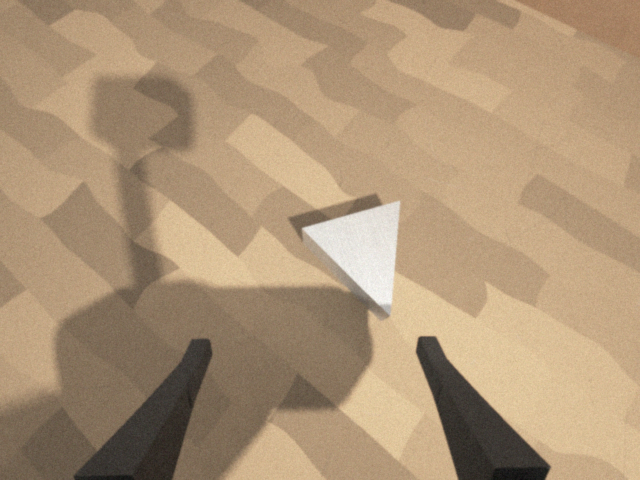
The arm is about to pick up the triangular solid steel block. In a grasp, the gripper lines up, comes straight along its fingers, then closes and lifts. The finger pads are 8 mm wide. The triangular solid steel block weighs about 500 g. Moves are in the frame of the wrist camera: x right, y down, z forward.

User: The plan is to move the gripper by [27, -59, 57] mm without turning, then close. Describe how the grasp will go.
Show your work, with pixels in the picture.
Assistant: Open fingertips: [282, 227] and [432, 226]
Their height above the table: 24 mm
Way in: clear.
The fingers overlap it by 10 mm from their tips.
Width at the pads: 61 mm
Once gripped, the pads press on it about 5° from head-on.
Weight: about 500 g
Center of mass: [360, 252]
The pads can hold that.
Answer: It's held firmly, and lifts cleanly.

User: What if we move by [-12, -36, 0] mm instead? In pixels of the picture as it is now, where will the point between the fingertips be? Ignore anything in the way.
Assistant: [288, 270]

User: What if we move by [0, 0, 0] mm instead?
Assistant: [315, 345]

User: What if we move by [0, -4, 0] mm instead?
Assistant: [314, 337]

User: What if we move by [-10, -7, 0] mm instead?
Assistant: [293, 330]
